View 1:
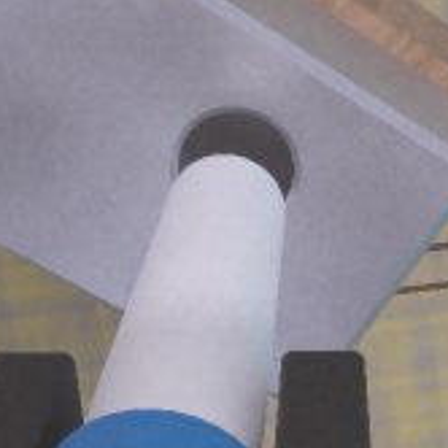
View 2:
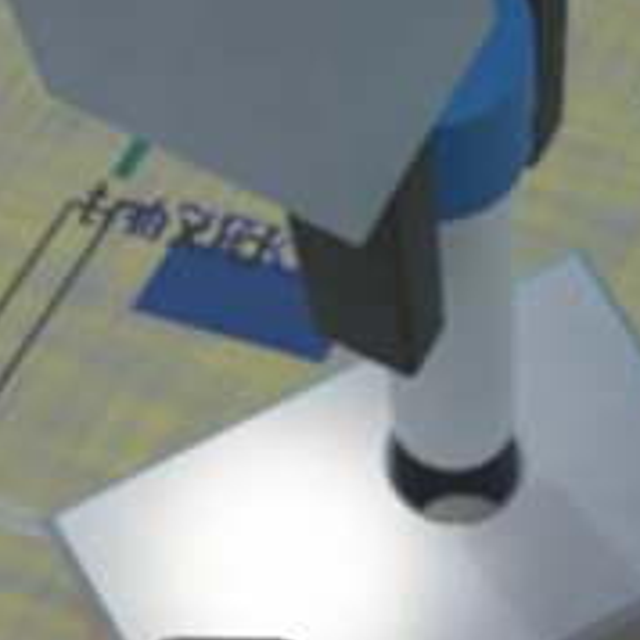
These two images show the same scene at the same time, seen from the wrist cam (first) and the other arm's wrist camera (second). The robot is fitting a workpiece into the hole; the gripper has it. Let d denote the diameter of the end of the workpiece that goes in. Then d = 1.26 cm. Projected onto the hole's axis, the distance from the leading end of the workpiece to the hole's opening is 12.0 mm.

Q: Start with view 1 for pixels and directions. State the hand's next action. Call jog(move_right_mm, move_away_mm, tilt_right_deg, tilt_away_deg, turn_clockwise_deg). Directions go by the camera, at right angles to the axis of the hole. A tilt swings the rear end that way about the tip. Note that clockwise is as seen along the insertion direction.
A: jog(0.0, -0.1, 0, 0, 0)
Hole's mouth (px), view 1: (235, 171)
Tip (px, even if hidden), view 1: (227, 208)
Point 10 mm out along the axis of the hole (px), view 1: (228, 201)
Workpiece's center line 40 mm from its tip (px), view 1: (184, 395)
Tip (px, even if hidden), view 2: (453, 414)
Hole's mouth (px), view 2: (455, 457)
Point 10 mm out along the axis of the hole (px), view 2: (453, 421)
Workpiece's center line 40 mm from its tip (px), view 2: (438, 225)
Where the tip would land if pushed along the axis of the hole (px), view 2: (456, 458)
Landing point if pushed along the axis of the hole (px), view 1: (235, 172)
